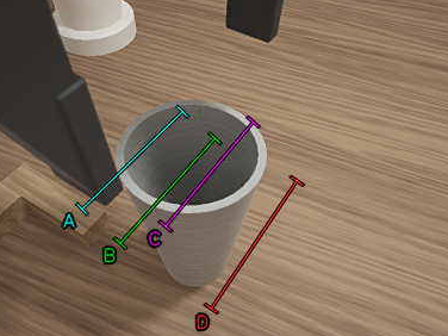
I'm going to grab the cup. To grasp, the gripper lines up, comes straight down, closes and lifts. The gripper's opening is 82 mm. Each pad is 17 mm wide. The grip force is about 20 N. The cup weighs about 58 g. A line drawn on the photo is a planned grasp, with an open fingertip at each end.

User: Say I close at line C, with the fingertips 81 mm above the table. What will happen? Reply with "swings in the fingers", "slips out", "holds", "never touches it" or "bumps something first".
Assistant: bumps something first
